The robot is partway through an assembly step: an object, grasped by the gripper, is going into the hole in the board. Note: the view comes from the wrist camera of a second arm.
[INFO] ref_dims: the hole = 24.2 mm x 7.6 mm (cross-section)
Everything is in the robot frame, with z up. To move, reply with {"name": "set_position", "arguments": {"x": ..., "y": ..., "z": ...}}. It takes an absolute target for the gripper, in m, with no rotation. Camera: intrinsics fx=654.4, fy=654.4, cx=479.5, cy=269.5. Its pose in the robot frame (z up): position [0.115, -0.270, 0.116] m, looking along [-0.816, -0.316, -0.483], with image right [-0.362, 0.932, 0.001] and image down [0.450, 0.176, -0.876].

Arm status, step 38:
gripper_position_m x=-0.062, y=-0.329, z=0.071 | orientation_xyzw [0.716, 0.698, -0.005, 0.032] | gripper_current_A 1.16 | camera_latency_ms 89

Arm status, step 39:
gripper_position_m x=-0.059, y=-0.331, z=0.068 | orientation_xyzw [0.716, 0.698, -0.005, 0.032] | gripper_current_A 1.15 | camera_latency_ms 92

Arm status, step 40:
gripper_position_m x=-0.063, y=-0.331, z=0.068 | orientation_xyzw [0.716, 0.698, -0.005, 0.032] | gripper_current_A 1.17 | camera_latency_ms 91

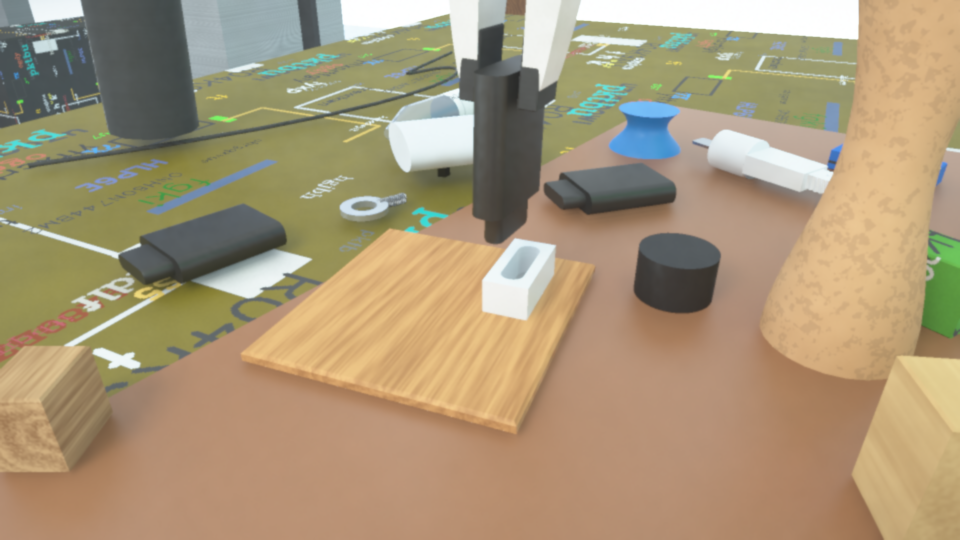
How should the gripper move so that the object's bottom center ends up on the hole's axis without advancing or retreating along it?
{"name": "set_position", "arguments": {"x": -0.062, "y": -0.325, "z": 0.068}}
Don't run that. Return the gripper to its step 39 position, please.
{"name": "set_position", "arguments": {"x": -0.059, "y": -0.331, "z": 0.068}}
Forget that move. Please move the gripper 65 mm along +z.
{"name": "set_position", "arguments": {"x": -0.063, "y": -0.331, "z": 0.133}}
